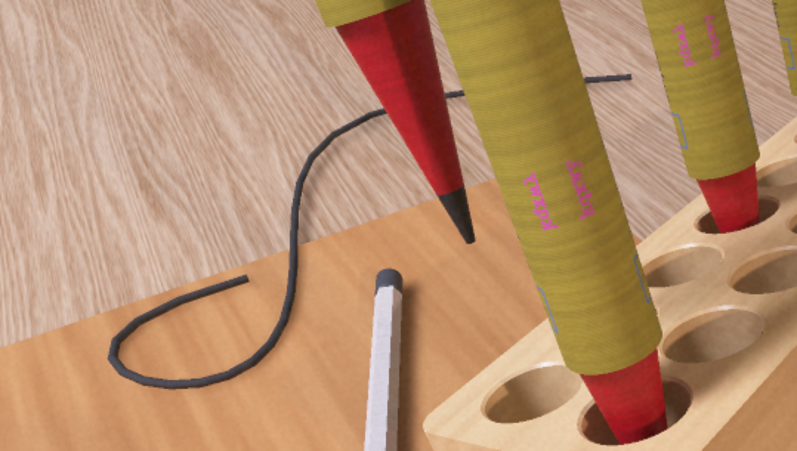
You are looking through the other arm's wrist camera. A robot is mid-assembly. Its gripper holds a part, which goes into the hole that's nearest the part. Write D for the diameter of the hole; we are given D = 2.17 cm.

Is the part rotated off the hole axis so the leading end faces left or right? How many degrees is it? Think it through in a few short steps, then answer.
Leading end at (471, 242)
30 mm back along its center line: (411, 91)
If it were straight, that would be at (411, 91)
The difference has a component of 0.0 px right
At about 5.64 px/mm, that's 0.0 / 5.64 = 0.0 mm
Its back end leans asin(0.0 / 30) = 0° that way
Answer: 0°
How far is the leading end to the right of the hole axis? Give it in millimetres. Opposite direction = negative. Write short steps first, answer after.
Leading end at (471, 242), hole at (532, 391)
Gap along the axis ≈ 35.4 mm
Pushed straight in, it lands at (531, 393)
Its miss has a component of 1.9 px left
Scale that way ≈ 4.79 px/mm
Offset = 1.9 / 4.79 = 0.4 mm
Answer: -0.4
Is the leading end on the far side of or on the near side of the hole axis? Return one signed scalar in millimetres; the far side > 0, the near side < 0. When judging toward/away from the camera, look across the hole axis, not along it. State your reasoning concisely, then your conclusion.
Leading end at (471, 242), hole at (532, 391)
Gap along the axis ≈ 35.4 mm
Pushed straight in, it lands at (531, 393)
Its miss has a component of 1.7 px to the near side
Scale that way ≈ 2.22 px/mm
Offset = 1.7 / 2.22 = 0.8 mm
Answer: -0.8
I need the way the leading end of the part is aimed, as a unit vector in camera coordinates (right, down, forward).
[0.29, 0.84, 0.46]
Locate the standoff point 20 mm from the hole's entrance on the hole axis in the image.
(499, 308)
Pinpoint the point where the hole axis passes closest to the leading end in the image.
(472, 240)
